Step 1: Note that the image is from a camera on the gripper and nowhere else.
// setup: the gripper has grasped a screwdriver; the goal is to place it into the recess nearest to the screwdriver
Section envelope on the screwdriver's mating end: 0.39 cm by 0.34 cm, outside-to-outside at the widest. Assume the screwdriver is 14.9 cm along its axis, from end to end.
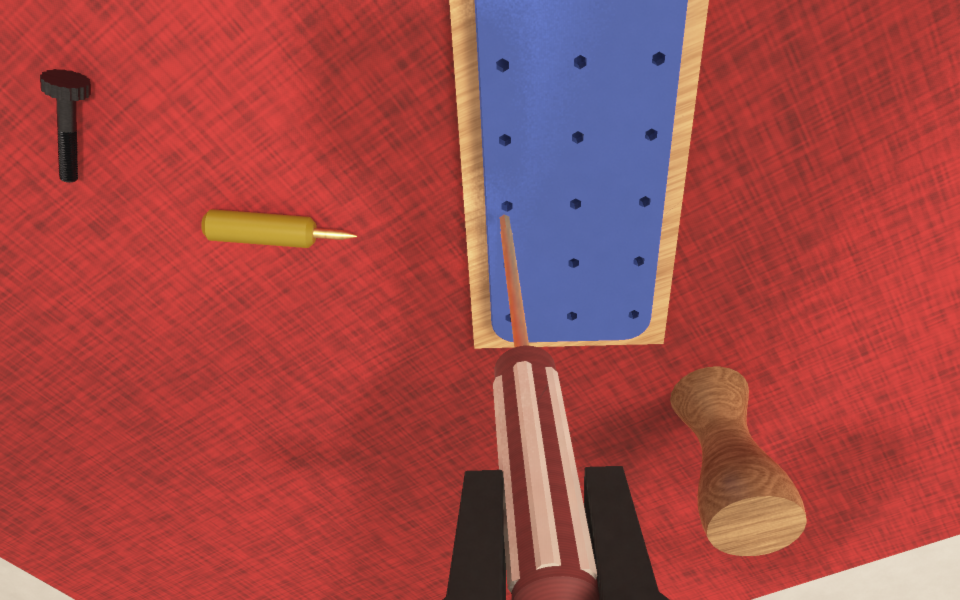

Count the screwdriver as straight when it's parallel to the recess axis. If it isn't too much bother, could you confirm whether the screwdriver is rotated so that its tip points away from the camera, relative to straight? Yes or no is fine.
Yes

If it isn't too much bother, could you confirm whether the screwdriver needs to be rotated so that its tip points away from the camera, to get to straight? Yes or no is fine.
No

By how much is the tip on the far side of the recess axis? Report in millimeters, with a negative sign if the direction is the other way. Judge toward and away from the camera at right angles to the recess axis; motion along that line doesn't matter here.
0

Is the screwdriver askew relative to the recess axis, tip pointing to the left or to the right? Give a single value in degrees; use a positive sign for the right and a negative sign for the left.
-3
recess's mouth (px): x=507, y=206
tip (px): x=504, y=219
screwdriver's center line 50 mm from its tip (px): x=515, y=297
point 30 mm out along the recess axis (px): x=507, y=249
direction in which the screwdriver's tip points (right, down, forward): [-0.04, -0.55, 0.84]

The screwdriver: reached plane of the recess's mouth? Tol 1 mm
no
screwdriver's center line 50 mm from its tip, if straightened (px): x=505, y=302
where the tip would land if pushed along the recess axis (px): x=504, y=207
